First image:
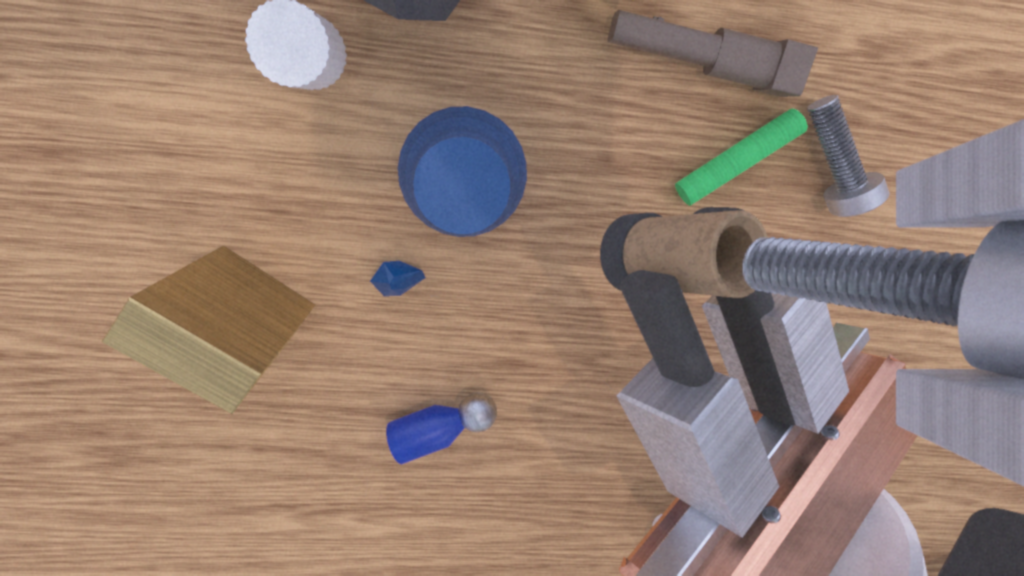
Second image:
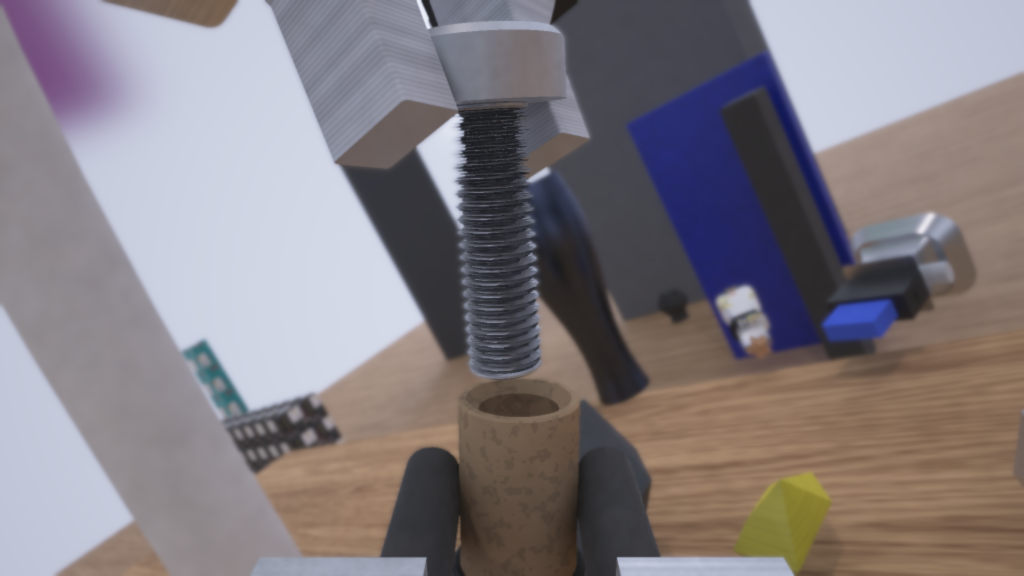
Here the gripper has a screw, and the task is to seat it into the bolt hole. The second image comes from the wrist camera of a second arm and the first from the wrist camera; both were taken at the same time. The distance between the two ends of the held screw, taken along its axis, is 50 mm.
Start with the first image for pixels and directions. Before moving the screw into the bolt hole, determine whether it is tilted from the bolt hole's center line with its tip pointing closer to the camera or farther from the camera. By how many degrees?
0°
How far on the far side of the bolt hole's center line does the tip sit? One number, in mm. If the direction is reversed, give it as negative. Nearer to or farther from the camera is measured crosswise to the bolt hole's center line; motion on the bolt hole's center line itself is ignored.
-1
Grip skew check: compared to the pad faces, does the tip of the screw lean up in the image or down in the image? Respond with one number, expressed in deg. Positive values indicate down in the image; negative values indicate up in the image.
-9
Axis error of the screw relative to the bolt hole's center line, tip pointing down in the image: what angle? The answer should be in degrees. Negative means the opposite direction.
-6
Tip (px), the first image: (759, 263)
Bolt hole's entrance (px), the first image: (742, 254)
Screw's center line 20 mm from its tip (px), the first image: (855, 276)
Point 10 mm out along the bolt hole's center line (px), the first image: (783, 254)
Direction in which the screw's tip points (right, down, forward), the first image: [-0.46, -0.15, 0.88]
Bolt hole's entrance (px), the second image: (518, 396)
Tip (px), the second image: (505, 366)
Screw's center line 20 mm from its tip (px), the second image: (497, 243)
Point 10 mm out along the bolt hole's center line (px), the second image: (518, 337)
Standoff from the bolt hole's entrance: 5 mm
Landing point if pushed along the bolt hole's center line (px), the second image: (505, 398)
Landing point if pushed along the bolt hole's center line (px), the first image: (738, 262)
